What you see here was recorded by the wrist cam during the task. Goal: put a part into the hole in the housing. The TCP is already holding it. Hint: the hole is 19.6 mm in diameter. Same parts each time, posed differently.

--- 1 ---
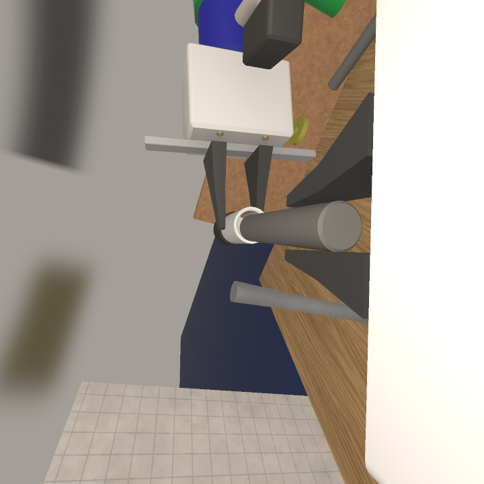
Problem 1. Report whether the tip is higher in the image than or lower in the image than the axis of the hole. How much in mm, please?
lower, 1.8 mm
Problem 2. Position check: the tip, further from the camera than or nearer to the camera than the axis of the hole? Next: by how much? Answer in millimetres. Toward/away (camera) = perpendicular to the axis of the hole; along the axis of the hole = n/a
nearer, 4.6 mm
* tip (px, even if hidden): [251, 228]
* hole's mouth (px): [251, 225]
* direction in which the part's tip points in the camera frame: [-0.28, -0.04, 0.96]

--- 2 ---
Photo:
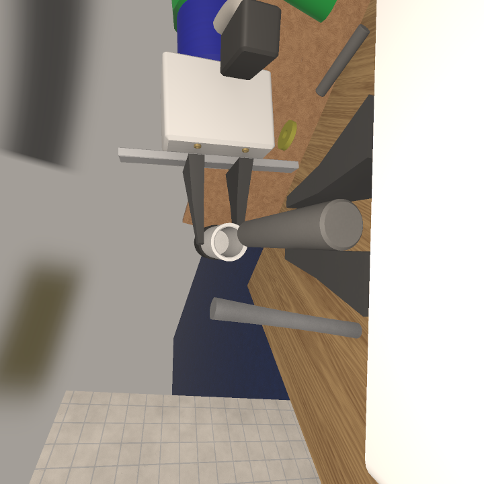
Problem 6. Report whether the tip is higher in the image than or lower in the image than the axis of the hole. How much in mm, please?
higher, 4.4 mm
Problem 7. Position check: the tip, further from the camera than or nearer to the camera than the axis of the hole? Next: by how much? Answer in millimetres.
further, 9.9 mm
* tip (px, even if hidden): [249, 233]
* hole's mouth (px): [229, 242]
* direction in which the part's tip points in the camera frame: [-0.31, 0.00, 0.95]

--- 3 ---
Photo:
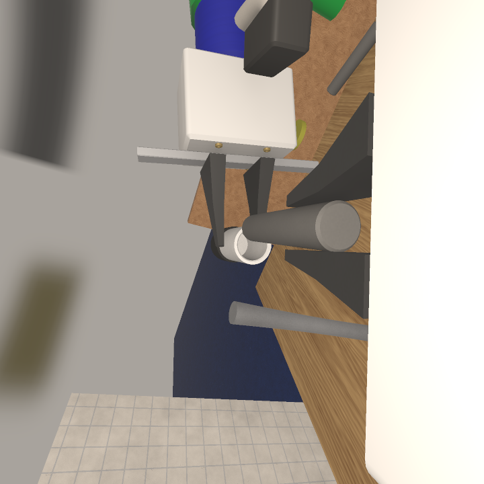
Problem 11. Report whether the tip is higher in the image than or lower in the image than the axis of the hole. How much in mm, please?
higher, 10.2 mm
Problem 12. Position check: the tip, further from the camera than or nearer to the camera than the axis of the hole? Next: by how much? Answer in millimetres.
further, 1.2 mm
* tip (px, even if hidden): [254, 228]
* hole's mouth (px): [253, 244]
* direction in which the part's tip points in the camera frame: [-0.26, -0.04, 0.96]

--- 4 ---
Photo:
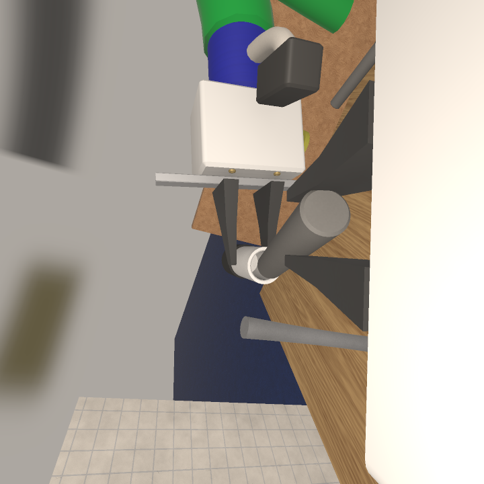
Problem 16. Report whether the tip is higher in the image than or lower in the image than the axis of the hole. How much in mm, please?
higher, 0.5 mm
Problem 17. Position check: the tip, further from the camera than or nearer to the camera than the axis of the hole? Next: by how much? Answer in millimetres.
nearer, 1.9 mm
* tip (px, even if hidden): [270, 265]
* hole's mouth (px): [265, 265]
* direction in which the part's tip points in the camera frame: [-0.10, 0.28, 0.96]

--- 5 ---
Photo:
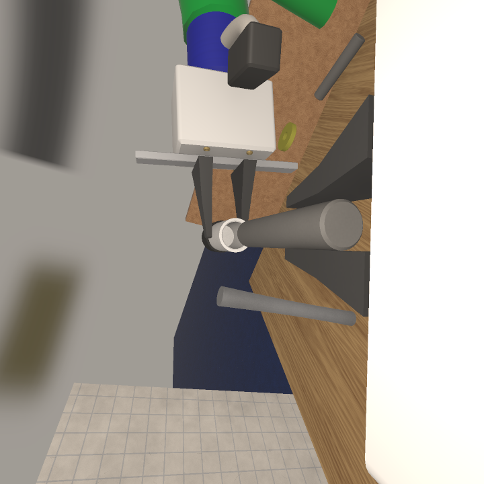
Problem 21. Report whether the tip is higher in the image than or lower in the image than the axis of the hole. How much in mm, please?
0.0 mm
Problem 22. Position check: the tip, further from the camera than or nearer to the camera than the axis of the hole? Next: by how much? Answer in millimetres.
0.0 mm
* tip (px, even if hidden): [249, 233]
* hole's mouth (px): [235, 235]
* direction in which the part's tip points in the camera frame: [-0.31, 0.00, 0.95]

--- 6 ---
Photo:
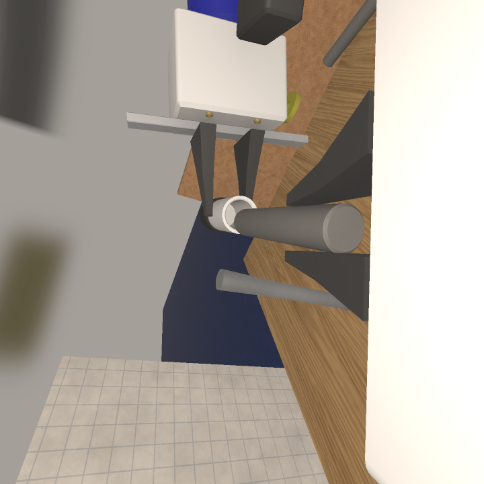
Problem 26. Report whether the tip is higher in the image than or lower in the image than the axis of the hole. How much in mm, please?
lower, 4.5 mm
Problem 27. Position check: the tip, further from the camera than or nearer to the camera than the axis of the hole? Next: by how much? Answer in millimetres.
further, 0.1 mm
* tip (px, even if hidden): [246, 222]
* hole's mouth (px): [240, 214]
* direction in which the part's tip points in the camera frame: [-0.34, -0.09, 0.93]

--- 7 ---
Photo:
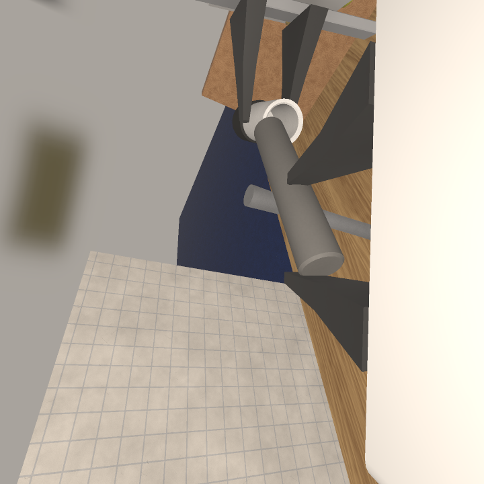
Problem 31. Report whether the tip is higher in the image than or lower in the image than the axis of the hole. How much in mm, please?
lower, 4.1 mm
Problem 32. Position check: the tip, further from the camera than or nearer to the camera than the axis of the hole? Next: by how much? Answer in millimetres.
nearer, 10.2 mm
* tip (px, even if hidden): [268, 130]
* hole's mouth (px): [283, 123]
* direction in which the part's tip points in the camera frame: [-0.15, -0.79, 0.60]

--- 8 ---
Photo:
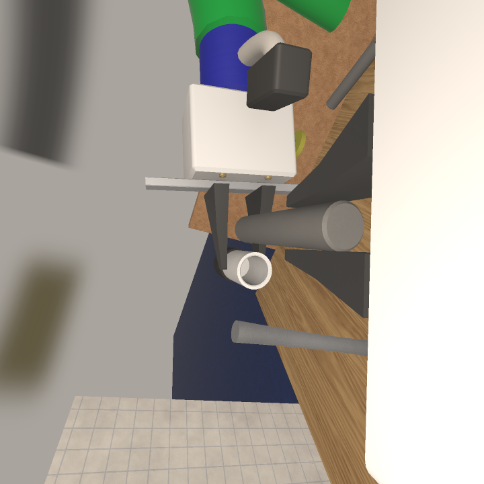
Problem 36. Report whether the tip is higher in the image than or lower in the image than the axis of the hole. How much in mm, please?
higher, 25.6 mm
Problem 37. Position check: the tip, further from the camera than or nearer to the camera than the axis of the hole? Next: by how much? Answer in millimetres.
nearer, 11.8 mm
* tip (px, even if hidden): [246, 229]
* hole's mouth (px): [254, 270]
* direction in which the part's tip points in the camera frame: [-0.33, -0.03, 0.94]
